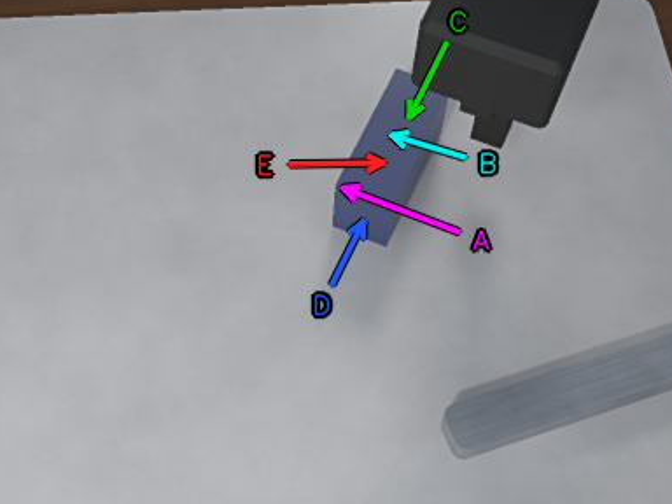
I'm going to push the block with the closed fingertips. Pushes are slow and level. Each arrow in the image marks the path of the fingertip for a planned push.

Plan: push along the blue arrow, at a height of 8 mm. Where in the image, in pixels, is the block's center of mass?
(391, 156)

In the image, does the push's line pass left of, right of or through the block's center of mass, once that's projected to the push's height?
Through it

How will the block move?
It slides along with almost no turn.
